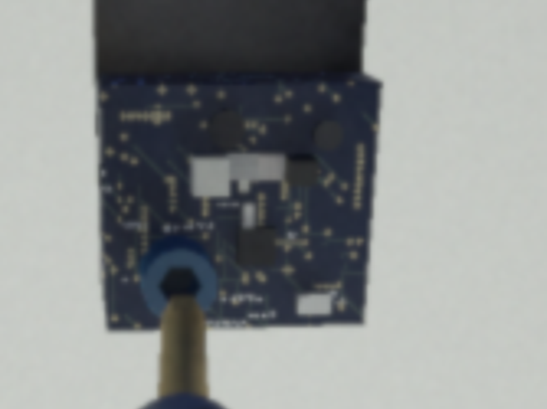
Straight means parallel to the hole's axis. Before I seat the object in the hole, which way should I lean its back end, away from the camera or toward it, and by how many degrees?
Away from the camera, by 1.9 degrees.
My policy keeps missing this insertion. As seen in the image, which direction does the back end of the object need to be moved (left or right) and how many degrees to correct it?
Right, 4.9 degrees
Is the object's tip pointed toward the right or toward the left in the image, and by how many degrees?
Toward the right, 4.9°
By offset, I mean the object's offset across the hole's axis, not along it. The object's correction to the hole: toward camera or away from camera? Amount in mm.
Toward camera, 2 mm.
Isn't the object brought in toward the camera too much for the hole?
No
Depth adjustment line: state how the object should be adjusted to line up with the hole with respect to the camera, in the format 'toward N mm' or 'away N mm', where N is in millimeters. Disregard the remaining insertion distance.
toward 2 mm
